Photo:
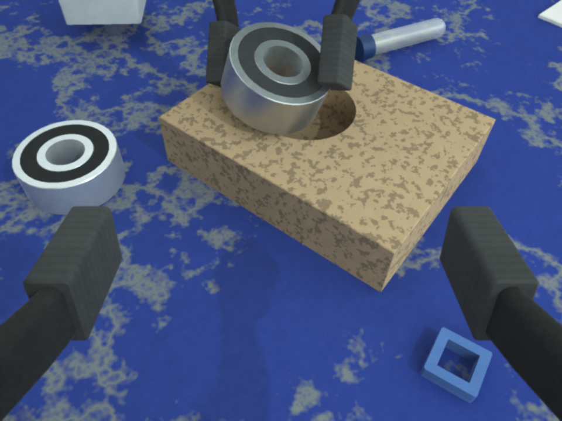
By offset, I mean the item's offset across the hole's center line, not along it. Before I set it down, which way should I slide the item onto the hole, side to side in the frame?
Right
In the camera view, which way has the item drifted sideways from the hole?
To the left
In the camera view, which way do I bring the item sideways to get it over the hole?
To the right
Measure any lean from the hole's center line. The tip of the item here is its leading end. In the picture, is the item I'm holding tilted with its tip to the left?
Yes
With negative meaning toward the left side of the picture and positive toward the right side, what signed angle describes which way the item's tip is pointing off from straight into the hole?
-16°
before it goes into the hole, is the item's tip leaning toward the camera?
no
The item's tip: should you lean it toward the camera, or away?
toward
